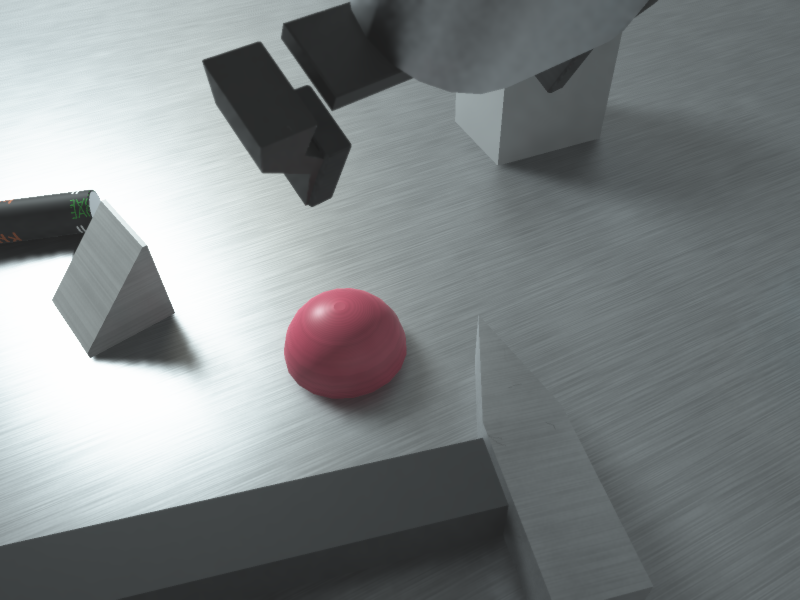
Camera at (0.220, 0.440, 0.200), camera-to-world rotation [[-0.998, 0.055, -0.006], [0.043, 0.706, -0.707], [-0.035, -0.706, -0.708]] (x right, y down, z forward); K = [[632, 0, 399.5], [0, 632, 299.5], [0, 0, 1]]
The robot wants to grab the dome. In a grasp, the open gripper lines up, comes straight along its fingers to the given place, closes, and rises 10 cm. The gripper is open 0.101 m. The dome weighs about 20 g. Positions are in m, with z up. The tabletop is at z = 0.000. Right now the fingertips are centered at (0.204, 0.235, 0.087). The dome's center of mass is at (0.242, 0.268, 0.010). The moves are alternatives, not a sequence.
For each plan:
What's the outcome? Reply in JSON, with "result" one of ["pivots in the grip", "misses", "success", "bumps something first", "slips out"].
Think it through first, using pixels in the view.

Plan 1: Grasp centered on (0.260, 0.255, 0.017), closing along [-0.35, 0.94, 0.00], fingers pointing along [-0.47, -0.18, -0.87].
Open fingertips: (268, 232) and (340, 392)
Their height above the table: 0.017 m
Way in: clear.
The fingers overlap it by 0.005 m from their tips.
They meet a corner or a slope.
That's too steep for friction to hold.
Answer: {"result": "slips out"}

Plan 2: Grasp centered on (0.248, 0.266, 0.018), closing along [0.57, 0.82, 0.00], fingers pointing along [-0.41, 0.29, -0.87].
Open fingertips: (241, 406) and (396, 245)
Their height above the table: 0.018 m
Way in: clear.
The fingers overlap it by 0.007 m from their tips.
They meet a corner or a slope.
That's too steep for friction to hold.
Answer: {"result": "slips out"}
